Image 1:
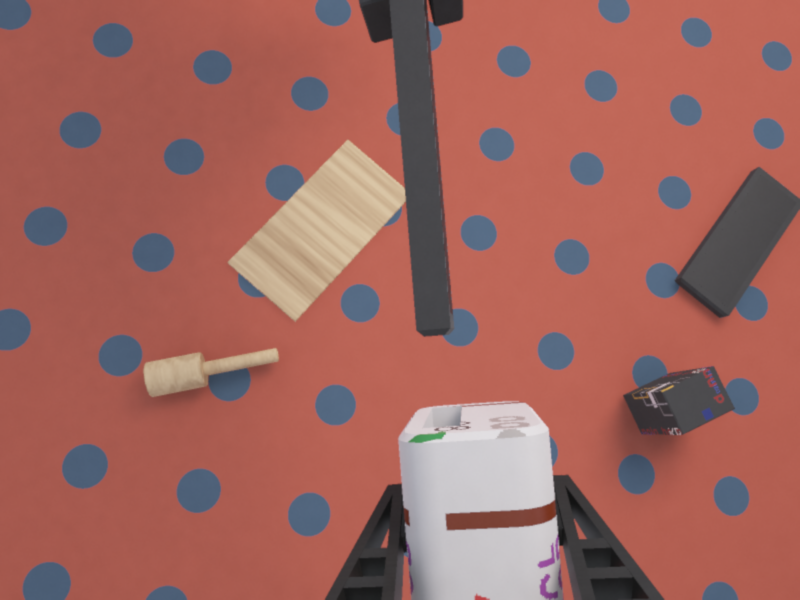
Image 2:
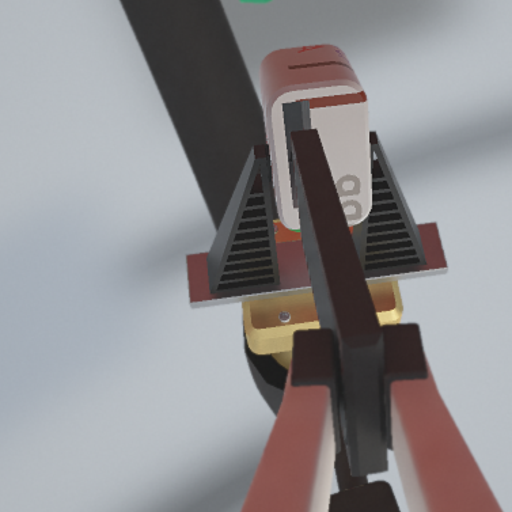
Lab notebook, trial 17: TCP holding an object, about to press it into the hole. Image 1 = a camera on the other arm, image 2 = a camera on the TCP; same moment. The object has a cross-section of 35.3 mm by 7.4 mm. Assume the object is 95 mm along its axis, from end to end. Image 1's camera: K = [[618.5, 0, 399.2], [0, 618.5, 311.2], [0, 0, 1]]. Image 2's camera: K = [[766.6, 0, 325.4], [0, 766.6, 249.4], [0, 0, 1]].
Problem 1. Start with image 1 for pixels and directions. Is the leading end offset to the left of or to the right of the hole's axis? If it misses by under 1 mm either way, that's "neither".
neither
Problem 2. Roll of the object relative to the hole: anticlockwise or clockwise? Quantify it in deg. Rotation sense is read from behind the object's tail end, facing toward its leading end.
0°
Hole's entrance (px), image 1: (444,415)
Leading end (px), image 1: (437,335)
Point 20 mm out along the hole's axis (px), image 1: (437,333)
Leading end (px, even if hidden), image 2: (308,184)
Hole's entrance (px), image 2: (300,156)
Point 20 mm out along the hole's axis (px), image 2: (308,185)
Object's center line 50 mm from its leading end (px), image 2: (333,280)
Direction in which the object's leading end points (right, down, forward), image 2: [-0.14, -0.52, 0.84]
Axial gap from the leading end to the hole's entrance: 19 mm
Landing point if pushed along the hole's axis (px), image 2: (300,156)
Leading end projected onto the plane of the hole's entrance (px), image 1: (444,415)
